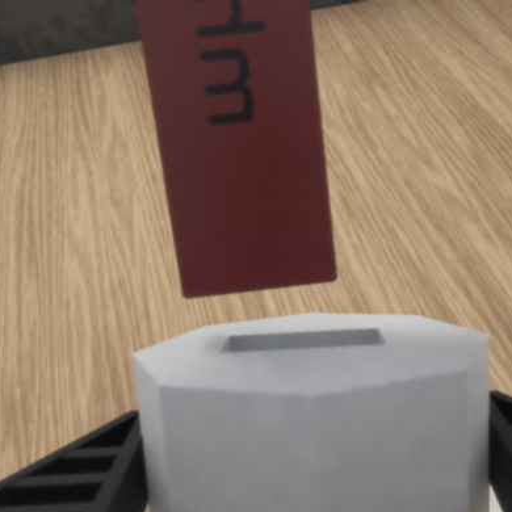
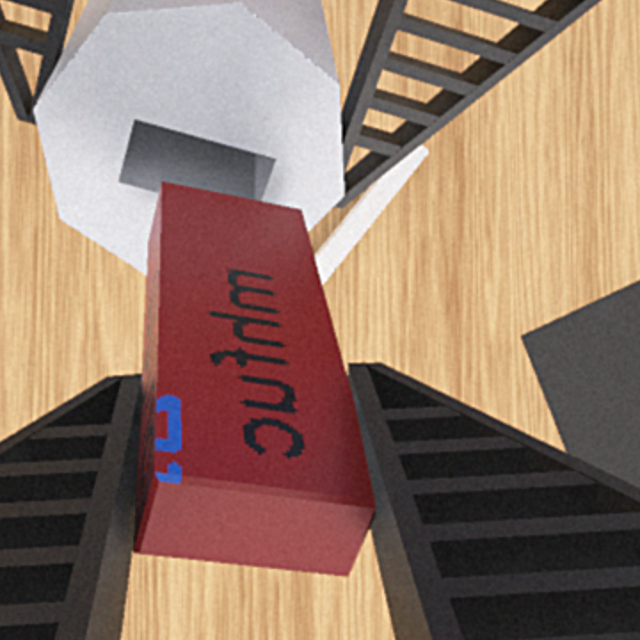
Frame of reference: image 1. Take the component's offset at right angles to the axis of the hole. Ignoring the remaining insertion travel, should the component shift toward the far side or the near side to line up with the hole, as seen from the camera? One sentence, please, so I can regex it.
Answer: It should shift toward the near side.

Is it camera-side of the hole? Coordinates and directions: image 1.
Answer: No.

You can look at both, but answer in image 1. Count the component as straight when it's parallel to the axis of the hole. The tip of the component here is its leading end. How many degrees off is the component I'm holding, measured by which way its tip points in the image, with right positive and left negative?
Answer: 3.5°

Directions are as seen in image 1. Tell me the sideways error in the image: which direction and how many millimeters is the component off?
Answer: Left, 4.8 mm

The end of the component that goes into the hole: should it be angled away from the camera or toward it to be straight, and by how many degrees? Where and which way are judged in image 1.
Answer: Toward the camera, 3.8°

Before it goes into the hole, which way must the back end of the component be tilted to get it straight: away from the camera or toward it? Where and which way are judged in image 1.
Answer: The back end must be tilted 3.8° away from the camera.

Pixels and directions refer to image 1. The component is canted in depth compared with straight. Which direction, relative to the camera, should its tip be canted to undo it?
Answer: Toward the camera
